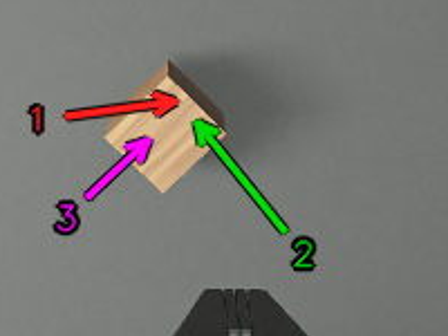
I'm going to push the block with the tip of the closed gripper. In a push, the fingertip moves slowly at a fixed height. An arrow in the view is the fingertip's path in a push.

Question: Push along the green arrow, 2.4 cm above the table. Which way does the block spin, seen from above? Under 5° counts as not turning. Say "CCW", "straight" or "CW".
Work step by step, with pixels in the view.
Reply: The push goes from (284, 230) to (197, 123).
In the view, it goes mostly up.
The center of mass is at (165, 124). Projected to the push's height, it's at (165, 130).
The push's line passes right of the center of mass.
Pushing up, right of the center of mass, turns it counterclockwise.
Answer: CCW
